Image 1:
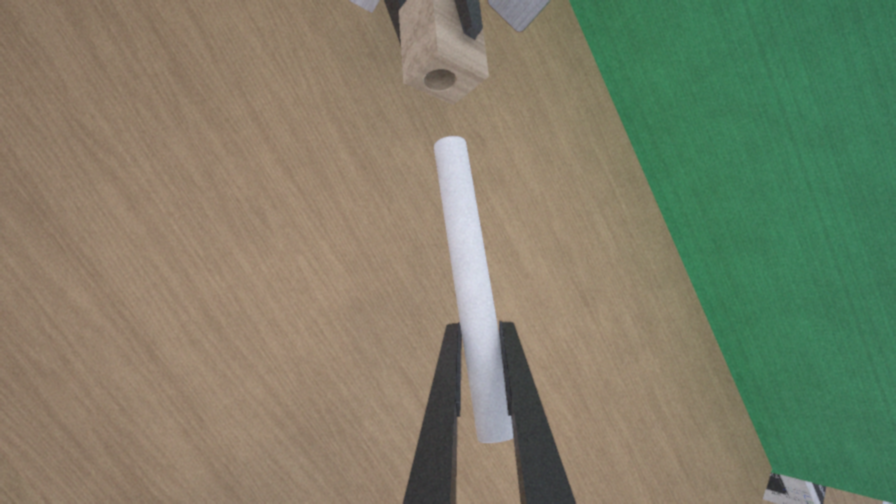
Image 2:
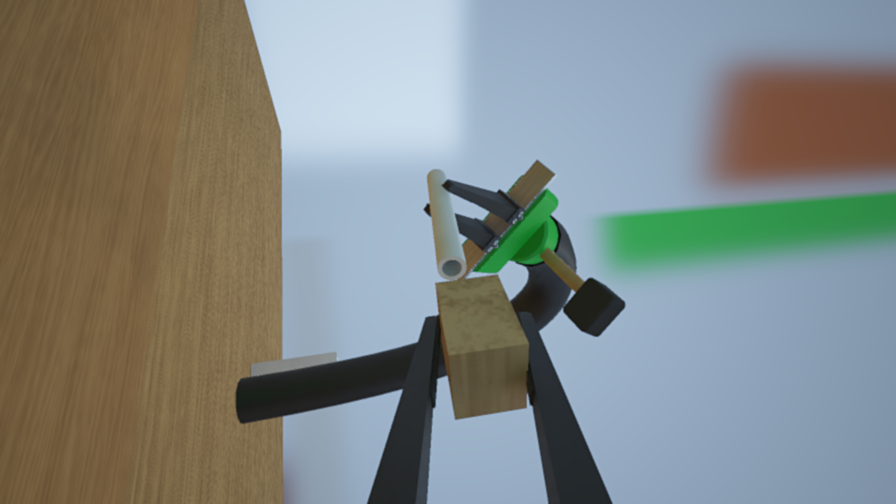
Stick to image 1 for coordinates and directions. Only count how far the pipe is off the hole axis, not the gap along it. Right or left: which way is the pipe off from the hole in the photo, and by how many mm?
Right, 1.8 mm

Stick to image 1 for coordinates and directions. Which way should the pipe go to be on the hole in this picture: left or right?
left

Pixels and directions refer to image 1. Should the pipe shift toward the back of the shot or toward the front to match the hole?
Toward the front

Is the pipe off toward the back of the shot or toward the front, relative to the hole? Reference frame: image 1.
Toward the back

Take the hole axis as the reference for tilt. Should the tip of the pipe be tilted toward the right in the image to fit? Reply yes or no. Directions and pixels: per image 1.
yes

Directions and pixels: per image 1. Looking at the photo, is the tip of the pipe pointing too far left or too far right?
It's pointing too far left.
